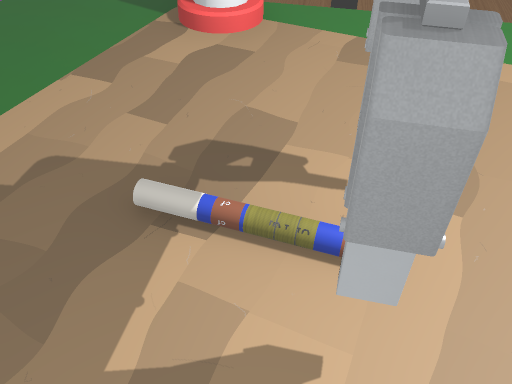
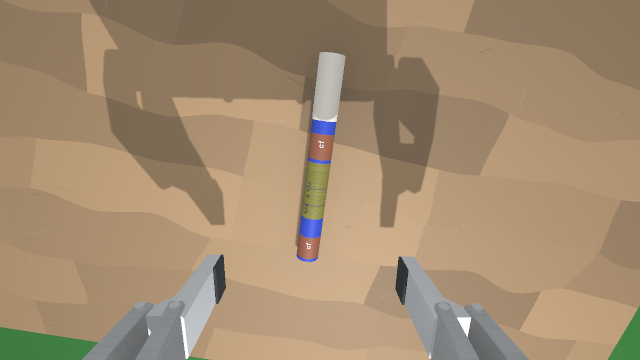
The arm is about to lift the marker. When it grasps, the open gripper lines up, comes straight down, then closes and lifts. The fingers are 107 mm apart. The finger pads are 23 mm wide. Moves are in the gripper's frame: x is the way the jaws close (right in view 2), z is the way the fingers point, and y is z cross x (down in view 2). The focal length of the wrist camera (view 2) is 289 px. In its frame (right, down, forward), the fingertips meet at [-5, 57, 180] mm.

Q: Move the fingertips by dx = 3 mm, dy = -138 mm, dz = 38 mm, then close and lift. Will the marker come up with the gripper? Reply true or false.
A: true

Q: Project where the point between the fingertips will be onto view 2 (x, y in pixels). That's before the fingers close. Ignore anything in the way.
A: [320, 43]

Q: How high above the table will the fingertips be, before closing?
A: 4 mm
